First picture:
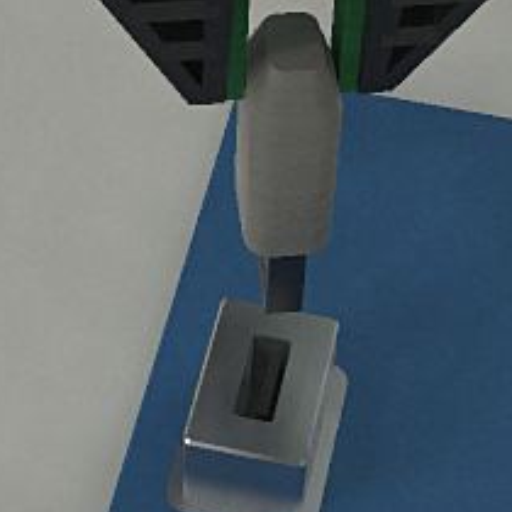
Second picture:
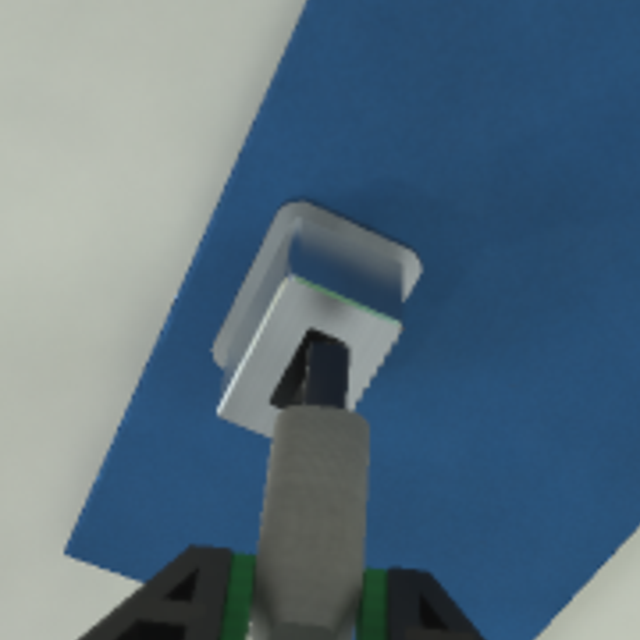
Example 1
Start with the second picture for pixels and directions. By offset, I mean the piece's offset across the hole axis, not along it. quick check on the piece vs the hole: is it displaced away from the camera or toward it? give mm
toward the camera, 6.8 mm

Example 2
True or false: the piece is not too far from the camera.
True

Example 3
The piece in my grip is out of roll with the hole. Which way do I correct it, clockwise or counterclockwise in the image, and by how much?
Clockwise, by 19.3°.

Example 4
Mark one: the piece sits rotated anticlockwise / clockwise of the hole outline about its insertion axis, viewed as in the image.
anticlockwise

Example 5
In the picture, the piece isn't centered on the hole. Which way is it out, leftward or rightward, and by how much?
Rightward, 2.3 mm
